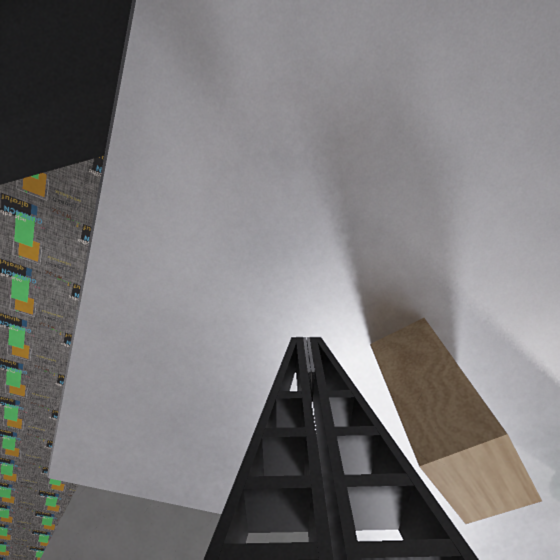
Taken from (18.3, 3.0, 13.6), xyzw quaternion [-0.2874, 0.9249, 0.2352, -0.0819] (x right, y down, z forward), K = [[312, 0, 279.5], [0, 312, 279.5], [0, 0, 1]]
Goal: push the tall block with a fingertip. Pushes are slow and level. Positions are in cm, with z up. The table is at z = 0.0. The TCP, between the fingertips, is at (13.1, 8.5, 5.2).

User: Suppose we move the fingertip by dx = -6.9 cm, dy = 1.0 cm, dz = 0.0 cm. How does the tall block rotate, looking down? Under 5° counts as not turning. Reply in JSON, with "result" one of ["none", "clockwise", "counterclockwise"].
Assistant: {"result": "counterclockwise"}

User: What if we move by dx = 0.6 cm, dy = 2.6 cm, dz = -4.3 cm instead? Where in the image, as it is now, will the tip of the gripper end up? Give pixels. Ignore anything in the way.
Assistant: (257, 320)

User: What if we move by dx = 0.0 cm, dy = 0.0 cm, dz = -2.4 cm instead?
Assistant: (300, 311)
